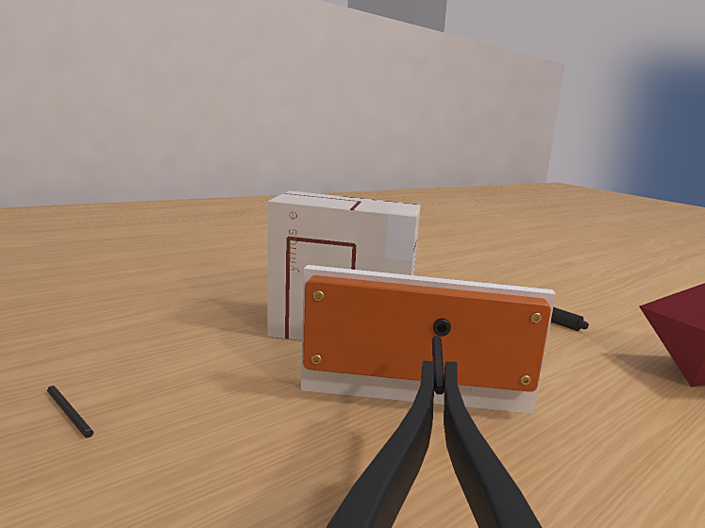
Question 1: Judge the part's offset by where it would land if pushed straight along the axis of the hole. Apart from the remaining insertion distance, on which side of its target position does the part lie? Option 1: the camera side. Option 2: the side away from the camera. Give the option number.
1

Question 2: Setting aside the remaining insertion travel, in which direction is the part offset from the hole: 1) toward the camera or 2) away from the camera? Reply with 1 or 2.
1

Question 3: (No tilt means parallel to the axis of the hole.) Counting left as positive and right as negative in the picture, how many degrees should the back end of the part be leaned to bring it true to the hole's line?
2°

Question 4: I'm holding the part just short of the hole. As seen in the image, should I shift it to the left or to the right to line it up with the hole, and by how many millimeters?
To the right, 1.8 mm

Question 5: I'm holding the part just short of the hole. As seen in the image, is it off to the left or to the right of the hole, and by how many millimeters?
To the left, 1.8 mm
